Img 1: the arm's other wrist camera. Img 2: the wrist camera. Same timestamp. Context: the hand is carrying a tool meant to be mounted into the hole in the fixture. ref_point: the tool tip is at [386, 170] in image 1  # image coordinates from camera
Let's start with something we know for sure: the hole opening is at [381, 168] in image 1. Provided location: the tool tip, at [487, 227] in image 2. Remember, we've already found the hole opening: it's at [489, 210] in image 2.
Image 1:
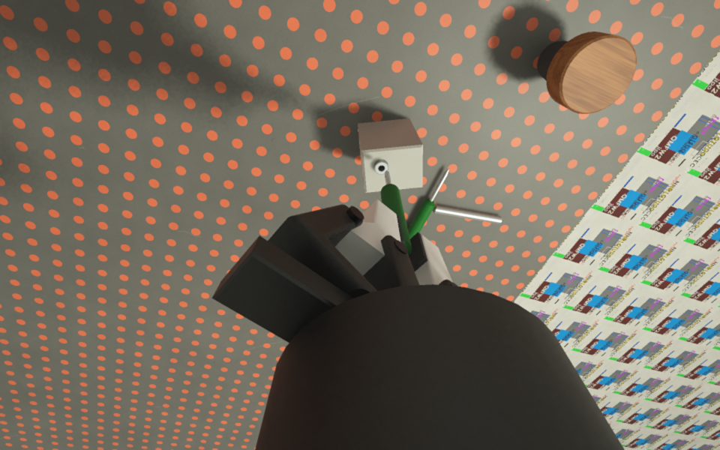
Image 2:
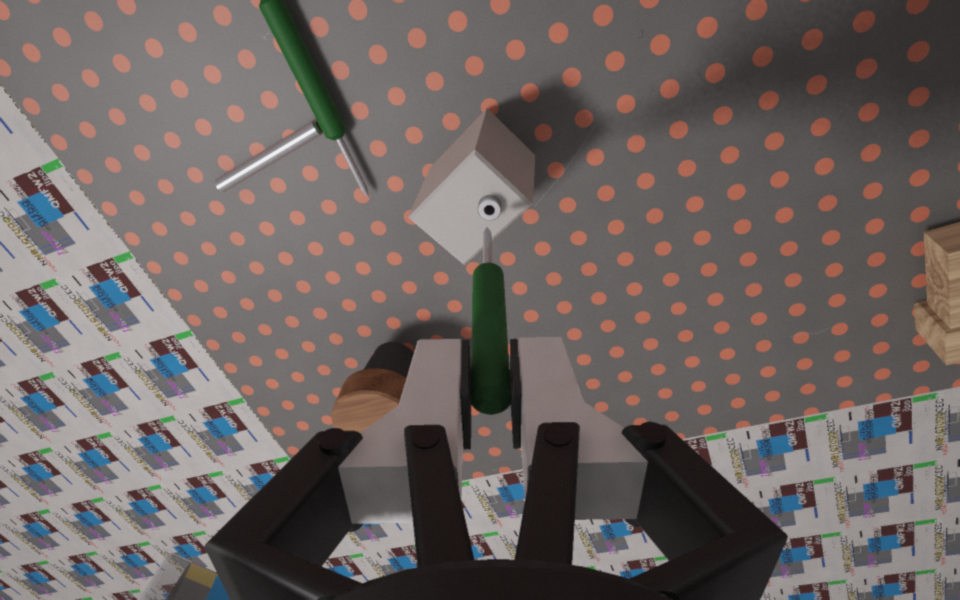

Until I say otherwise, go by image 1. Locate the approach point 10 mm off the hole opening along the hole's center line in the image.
[383, 177]
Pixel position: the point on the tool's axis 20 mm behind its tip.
[389, 186]
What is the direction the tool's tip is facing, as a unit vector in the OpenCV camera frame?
[0.01, -0.48, 0.88]
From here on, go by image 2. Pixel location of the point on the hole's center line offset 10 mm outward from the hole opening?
[486, 224]
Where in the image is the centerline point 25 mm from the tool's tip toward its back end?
[488, 271]
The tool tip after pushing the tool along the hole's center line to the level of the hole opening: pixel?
[488, 217]
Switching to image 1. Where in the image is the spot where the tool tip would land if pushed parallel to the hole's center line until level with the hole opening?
[385, 165]
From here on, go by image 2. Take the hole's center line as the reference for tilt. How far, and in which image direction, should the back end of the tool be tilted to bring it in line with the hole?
5.6° to the left
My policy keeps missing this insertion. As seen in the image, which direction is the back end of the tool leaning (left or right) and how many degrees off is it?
Right, 5.6 degrees
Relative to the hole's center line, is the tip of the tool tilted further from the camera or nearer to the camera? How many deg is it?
0.5° nearer
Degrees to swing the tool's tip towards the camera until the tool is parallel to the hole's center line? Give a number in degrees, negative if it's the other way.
-0.5
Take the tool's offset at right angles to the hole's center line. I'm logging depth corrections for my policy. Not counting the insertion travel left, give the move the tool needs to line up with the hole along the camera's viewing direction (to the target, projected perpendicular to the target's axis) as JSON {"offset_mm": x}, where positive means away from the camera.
{"offset_mm": -3}
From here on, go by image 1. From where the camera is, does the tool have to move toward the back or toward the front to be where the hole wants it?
back
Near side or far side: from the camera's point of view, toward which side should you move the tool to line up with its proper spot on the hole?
Far side
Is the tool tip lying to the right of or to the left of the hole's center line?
right
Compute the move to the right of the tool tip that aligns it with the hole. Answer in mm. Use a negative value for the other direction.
-2
